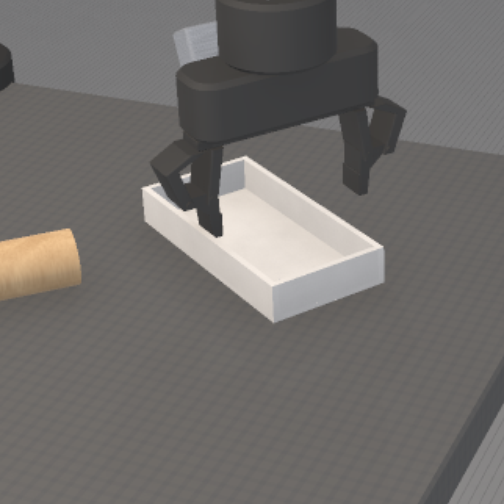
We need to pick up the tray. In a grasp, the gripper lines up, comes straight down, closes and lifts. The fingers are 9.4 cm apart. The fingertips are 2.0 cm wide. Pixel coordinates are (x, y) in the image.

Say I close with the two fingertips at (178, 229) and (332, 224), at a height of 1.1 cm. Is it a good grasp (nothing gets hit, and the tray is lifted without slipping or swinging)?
No
